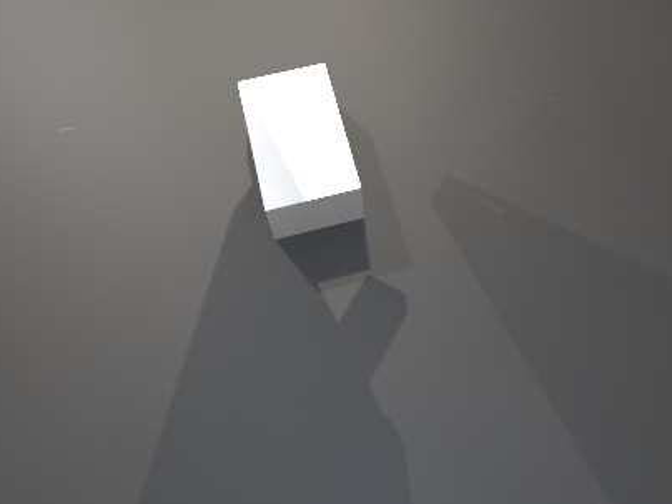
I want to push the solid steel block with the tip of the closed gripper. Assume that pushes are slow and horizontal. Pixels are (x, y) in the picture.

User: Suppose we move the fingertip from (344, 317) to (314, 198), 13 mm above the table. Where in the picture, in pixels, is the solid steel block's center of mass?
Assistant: (300, 149)

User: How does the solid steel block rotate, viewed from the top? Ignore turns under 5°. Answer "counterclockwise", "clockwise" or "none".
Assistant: none
